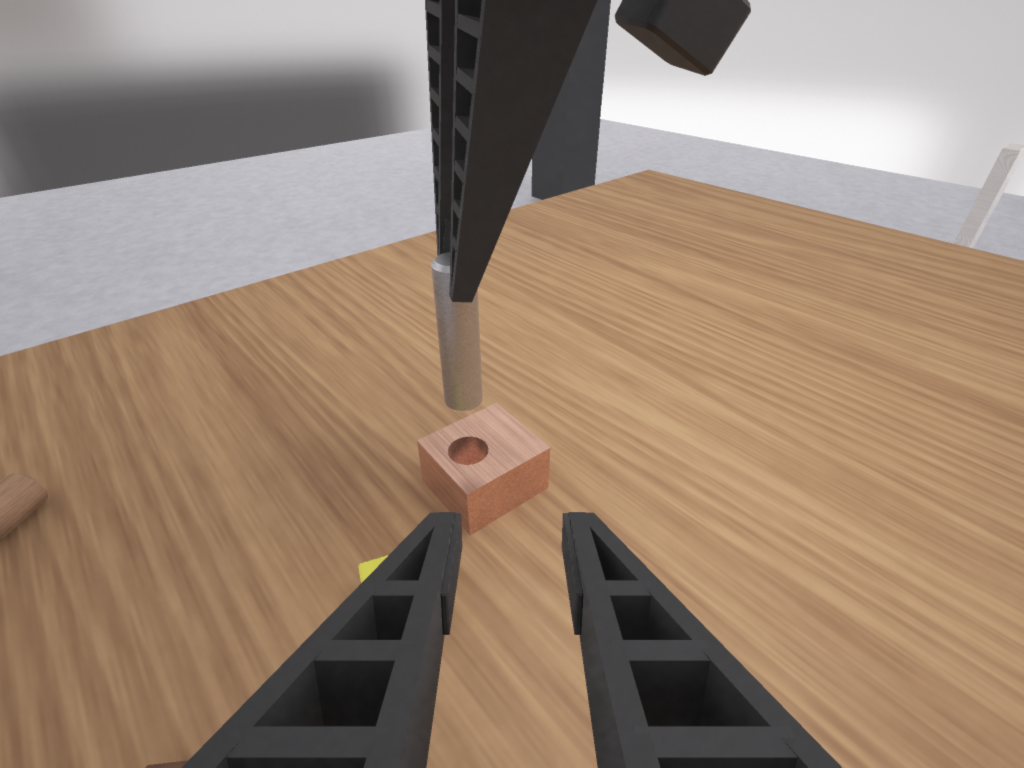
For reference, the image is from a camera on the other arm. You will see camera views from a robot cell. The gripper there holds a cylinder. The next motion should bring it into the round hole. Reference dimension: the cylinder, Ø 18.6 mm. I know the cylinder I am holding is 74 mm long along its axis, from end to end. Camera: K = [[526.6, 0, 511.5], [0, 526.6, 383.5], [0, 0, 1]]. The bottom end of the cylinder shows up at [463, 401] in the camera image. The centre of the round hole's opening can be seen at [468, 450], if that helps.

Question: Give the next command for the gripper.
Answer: It's lined up and straight, so push it straight in.
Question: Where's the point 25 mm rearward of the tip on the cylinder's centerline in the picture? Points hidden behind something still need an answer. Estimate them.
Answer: [460, 359]
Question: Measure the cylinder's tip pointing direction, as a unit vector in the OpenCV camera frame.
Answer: [0.00, 0.81, 0.59]
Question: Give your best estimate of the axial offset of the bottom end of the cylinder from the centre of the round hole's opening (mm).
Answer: 32
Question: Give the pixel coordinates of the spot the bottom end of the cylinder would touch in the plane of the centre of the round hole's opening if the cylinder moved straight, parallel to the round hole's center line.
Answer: [467, 450]
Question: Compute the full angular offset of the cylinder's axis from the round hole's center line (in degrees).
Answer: 0
